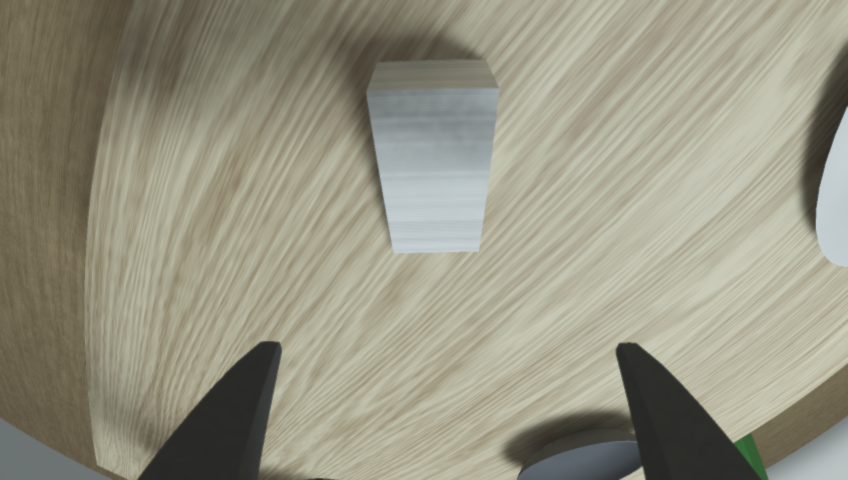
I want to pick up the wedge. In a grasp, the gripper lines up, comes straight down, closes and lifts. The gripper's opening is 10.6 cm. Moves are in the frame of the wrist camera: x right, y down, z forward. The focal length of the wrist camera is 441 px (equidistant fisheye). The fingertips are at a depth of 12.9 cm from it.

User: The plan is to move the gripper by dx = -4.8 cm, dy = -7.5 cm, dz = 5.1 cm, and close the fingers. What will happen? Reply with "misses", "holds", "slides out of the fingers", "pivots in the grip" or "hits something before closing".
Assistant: hits something before closing
